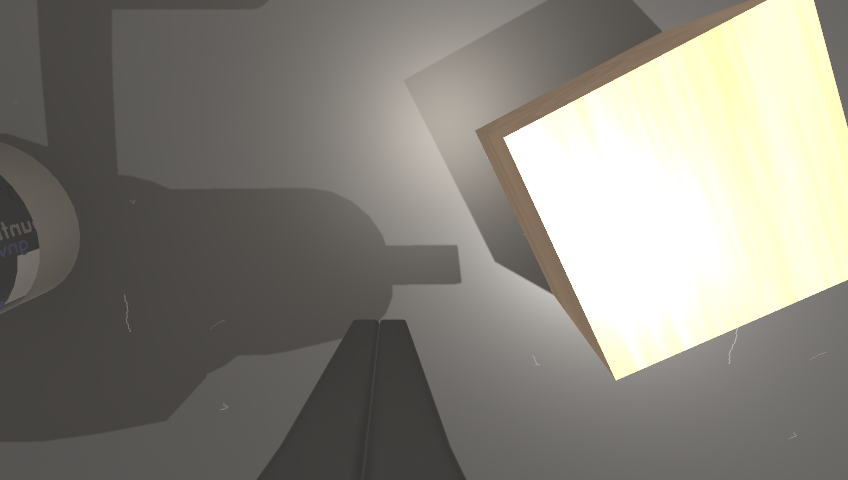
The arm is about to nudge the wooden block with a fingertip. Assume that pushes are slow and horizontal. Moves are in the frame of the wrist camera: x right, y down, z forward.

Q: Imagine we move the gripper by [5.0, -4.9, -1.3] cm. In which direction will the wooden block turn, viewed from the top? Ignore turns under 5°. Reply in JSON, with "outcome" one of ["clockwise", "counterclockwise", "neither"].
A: {"outcome": "clockwise"}

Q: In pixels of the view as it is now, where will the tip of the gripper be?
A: [630, 108]

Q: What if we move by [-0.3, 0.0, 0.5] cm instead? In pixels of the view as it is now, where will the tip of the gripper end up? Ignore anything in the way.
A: [369, 338]

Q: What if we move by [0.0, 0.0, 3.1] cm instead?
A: [391, 318]

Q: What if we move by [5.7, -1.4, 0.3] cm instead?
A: [629, 280]

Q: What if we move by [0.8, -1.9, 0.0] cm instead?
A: [415, 256]

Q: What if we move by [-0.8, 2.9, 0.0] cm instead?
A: [344, 470]

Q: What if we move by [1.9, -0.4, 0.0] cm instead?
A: [465, 323]

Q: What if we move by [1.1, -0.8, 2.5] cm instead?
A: [429, 292]
